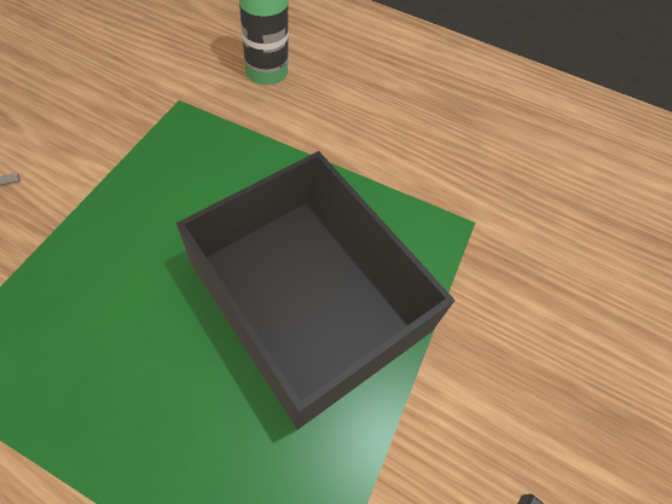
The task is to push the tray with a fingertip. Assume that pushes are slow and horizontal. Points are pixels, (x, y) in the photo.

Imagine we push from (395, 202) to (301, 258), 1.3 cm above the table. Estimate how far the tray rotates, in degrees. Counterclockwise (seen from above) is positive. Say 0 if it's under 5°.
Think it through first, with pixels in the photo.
In the photo, it goes mostly left.
The center of mass is at (308, 284).
The push's line passes above the center of mass.
Pushing left, above the center of mass, turns it counterclockwise.
Answer: 24
